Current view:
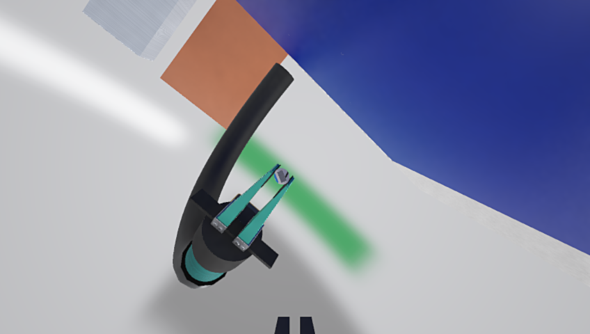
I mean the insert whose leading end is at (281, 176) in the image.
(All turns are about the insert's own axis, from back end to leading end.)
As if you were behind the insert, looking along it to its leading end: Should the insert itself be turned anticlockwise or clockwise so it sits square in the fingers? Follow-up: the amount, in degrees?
Clockwise, 26°
